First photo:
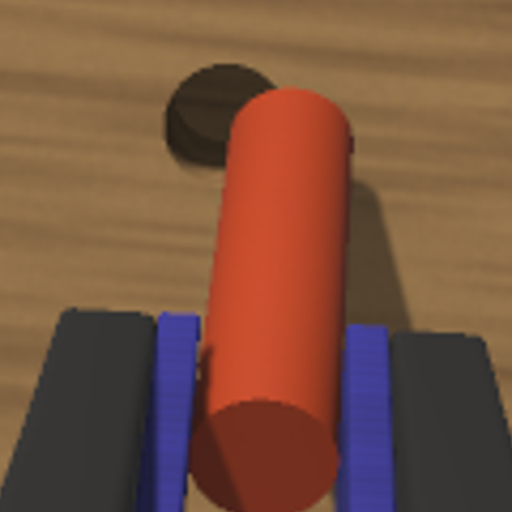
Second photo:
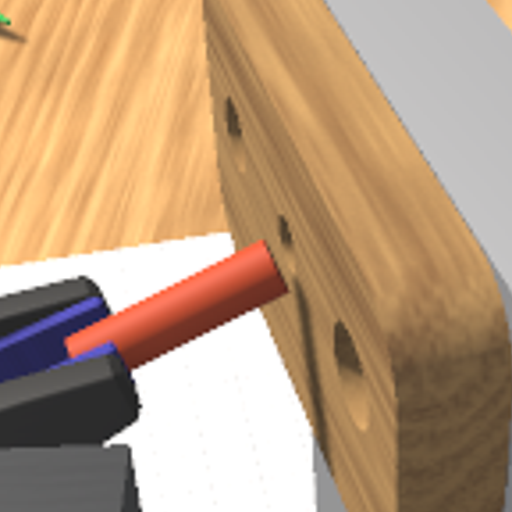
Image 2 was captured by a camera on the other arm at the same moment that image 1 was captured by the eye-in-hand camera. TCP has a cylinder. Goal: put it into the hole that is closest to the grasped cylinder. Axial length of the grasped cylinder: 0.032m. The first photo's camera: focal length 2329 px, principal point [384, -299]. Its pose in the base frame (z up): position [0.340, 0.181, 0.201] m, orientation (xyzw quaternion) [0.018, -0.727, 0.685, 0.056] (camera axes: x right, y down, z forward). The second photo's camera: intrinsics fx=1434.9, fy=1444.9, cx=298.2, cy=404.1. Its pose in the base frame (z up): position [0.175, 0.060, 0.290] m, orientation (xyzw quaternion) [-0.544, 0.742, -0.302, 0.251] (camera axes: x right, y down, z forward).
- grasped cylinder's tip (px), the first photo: [291, 141]
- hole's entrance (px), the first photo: [226, 125]
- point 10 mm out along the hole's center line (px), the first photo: [223, 162]
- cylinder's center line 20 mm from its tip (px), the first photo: [275, 324]
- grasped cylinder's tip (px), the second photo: [276, 265]
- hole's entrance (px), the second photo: [287, 243]
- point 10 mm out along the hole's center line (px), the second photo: [221, 258]
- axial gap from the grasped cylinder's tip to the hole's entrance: 3 mm
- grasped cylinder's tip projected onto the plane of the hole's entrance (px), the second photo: [295, 261]
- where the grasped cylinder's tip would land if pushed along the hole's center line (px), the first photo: [291, 130]

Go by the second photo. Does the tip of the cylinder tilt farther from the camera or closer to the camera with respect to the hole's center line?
closer

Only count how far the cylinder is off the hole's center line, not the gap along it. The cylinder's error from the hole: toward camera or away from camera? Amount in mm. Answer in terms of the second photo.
Toward camera, 4 mm.

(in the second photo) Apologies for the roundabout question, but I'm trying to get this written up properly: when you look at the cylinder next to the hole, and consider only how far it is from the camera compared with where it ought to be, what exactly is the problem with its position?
It's too close to the camera

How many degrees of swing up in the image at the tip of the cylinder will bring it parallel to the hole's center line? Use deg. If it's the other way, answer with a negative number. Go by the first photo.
-19

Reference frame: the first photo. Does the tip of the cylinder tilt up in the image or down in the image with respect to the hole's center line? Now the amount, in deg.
19° up

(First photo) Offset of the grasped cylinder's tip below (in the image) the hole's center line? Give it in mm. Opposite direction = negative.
0
